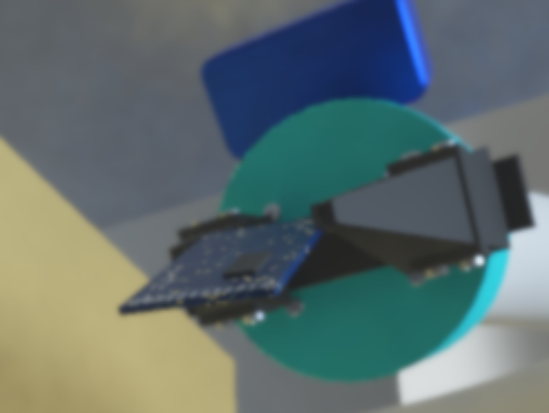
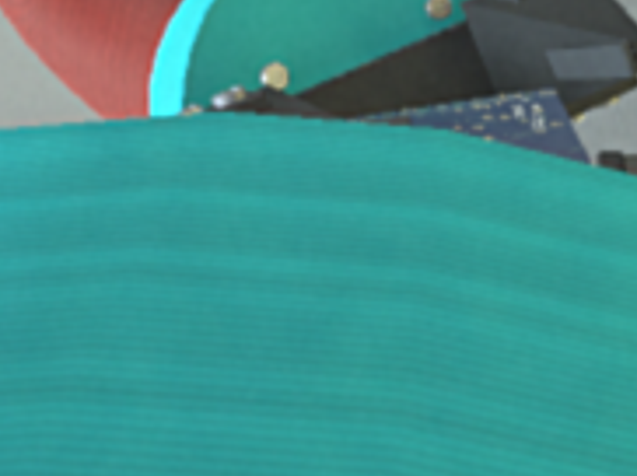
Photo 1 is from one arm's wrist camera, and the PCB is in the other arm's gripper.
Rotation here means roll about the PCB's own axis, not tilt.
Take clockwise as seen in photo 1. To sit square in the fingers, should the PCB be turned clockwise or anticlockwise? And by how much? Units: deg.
anticlockwise, 8 degrees

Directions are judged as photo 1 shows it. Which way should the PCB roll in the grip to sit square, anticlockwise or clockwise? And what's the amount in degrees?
anticlockwise, 8 degrees

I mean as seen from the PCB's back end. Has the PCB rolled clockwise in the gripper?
no

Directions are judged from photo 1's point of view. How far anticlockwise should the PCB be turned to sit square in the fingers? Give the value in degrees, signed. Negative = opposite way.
8

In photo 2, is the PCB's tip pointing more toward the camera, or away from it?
away
